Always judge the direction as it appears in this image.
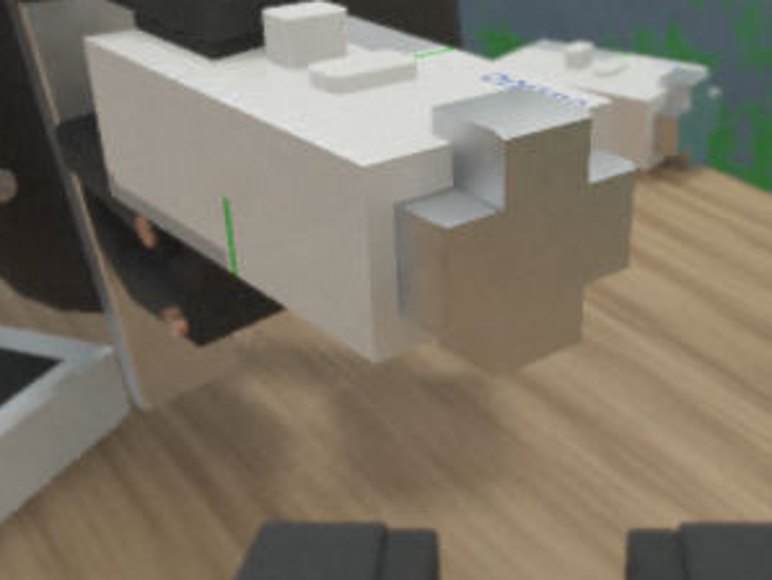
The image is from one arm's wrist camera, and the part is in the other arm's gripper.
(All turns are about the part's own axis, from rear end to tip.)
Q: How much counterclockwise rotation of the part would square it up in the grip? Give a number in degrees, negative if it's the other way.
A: 6
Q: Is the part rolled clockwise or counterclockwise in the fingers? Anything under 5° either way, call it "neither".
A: Clockwise
